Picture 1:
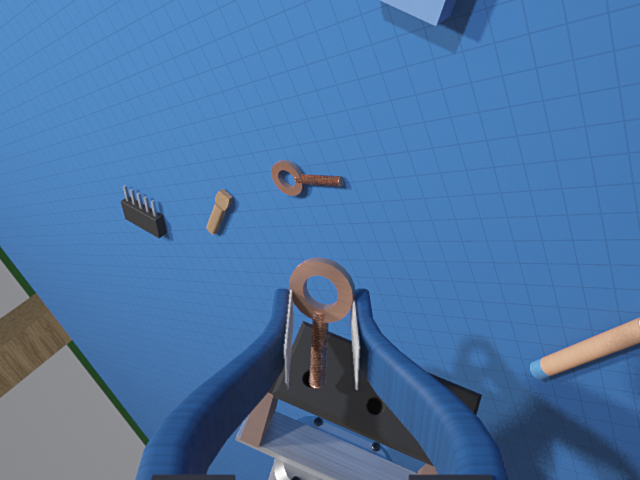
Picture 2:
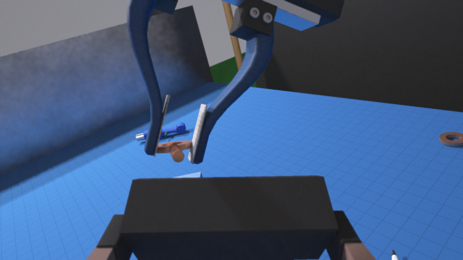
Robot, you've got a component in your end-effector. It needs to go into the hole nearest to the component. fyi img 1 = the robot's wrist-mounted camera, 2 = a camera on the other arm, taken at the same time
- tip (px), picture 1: [317, 383]
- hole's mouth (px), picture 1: [311, 378]
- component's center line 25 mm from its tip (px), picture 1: [320, 326]
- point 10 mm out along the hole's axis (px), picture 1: [311, 375]
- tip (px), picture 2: [178, 156]
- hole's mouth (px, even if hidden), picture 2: [167, 189]
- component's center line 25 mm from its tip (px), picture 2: [174, 149]
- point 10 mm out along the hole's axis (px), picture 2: [170, 170]
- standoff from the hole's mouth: 0.0165 m
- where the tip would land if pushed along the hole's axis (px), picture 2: [174, 186]
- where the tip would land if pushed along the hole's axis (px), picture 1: [316, 387]
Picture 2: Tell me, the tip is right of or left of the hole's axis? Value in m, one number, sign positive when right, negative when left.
+0.0027
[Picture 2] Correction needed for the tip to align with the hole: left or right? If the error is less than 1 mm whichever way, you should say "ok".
left
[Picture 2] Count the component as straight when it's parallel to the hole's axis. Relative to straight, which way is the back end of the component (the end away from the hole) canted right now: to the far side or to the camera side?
Far side
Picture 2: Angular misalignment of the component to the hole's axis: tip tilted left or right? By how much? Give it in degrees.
5° right
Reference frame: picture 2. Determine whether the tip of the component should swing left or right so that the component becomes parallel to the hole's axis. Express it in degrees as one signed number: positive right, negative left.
-5
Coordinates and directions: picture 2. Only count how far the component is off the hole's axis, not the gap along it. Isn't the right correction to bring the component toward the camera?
No
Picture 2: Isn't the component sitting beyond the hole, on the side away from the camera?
No
